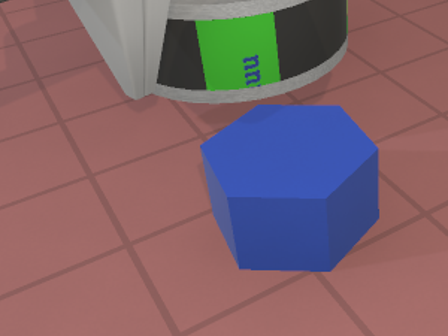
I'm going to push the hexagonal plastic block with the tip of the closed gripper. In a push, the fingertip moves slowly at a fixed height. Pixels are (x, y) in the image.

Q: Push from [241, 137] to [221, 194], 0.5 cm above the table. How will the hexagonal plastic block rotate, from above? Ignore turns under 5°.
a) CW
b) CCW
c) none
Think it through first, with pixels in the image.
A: In the image, it goes mostly down.
The center of mass is at [292, 183]. Projected to the push's height, it's at [293, 201].
The push's line passes left of the center of mass.
Pushing down, left of the center of mass, turns it counterclockwise.
Answer: b
